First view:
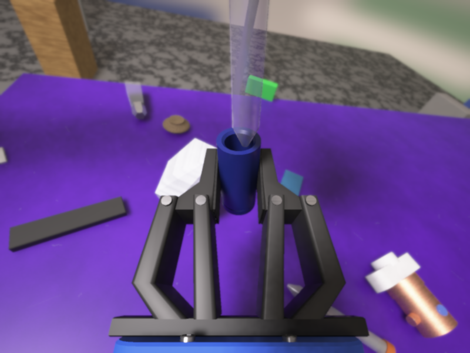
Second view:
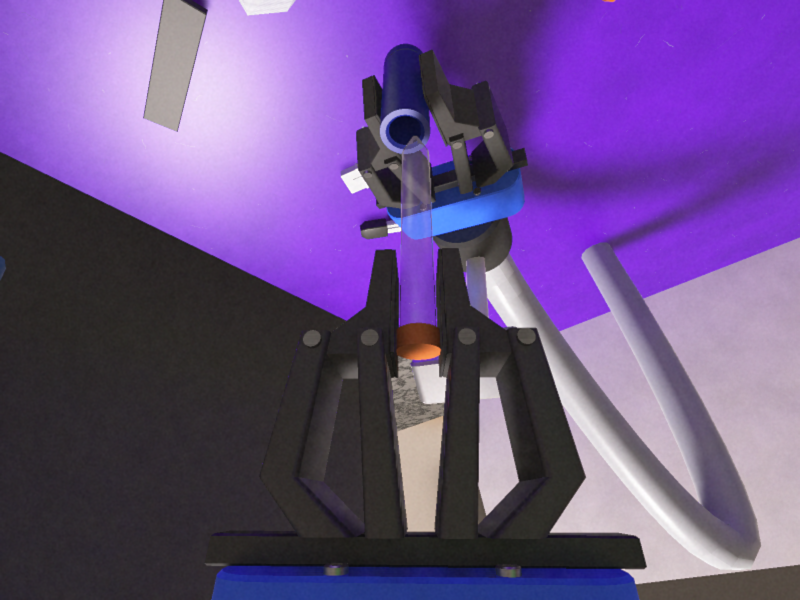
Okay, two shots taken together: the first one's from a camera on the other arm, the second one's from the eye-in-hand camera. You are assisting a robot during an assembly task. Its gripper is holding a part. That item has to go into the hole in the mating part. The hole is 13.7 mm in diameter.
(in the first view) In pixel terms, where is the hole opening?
x=238, y=139
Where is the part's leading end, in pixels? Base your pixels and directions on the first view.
x=245, y=145
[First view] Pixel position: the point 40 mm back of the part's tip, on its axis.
x=248, y=45
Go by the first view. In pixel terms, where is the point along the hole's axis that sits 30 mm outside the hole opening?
x=238, y=73
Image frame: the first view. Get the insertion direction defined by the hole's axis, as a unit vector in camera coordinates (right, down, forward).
[0.00, 0.68, 0.73]
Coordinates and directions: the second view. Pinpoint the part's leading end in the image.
x=415, y=138
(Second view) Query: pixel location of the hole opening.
x=405, y=132
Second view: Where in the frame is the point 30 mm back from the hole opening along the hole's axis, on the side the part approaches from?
x=404, y=184
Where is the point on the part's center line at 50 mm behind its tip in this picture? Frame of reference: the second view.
x=416, y=231
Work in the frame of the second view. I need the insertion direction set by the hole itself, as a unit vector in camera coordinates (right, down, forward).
[0.00, -0.87, 0.49]
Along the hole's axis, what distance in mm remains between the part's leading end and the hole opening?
0.2 mm
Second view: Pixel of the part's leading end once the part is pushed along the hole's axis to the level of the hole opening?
x=415, y=138
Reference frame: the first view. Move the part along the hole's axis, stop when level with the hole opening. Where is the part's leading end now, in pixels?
x=245, y=145
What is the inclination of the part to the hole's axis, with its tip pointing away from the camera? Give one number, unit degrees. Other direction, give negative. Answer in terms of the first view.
0
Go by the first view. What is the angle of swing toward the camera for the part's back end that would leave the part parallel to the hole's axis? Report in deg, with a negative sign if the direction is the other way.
0
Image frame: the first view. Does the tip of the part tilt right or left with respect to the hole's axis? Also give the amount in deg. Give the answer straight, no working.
0°
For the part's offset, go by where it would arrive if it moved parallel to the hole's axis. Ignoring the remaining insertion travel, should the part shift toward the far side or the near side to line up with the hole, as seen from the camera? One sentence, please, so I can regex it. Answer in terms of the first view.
It should shift toward the far side.
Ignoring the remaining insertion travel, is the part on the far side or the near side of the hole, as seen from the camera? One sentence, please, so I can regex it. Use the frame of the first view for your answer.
It is on the near side.
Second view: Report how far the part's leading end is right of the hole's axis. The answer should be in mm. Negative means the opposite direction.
+4.2
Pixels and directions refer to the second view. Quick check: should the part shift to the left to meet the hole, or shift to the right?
It should shift to the left.
